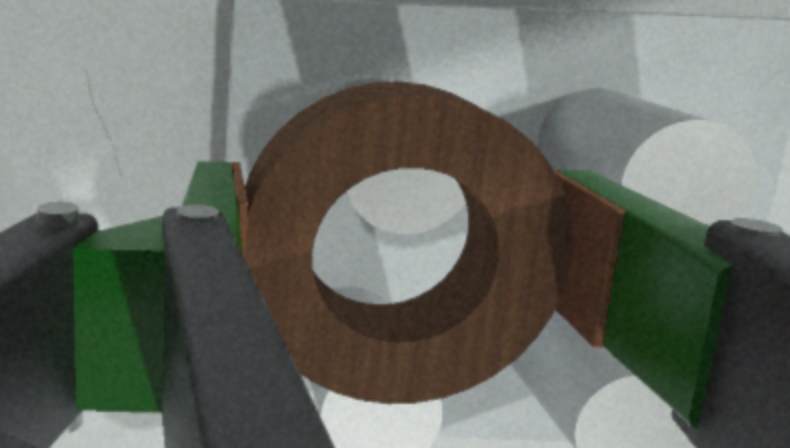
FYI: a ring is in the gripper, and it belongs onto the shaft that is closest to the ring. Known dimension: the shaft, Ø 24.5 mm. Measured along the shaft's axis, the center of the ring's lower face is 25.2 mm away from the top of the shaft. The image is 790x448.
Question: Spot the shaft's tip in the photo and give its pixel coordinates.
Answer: (410, 172)
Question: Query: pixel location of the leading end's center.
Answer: (384, 227)
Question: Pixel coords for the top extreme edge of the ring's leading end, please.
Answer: (394, 81)
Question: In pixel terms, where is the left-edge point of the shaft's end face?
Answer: (344, 171)
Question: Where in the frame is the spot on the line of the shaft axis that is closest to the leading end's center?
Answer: (450, 213)
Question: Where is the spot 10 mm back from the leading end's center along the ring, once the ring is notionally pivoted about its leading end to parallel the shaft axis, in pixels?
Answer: (399, 249)
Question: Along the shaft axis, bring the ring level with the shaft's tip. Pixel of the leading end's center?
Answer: (354, 184)
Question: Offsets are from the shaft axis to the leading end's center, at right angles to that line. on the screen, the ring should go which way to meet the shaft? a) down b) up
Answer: b
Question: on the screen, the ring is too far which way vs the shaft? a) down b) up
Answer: a
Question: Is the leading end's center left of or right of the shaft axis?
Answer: Left
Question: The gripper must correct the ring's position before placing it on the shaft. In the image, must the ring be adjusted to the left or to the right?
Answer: To the right
